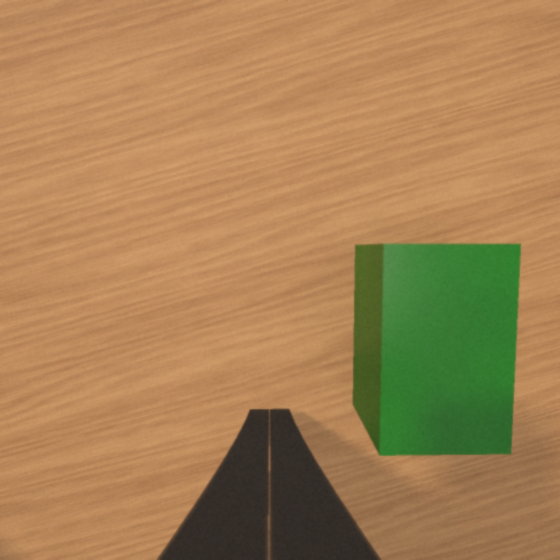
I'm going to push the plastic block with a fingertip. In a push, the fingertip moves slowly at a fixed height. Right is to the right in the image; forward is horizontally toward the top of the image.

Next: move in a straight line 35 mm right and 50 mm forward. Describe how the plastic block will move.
It slides, and turns clockwise by about 20° (seen from above).
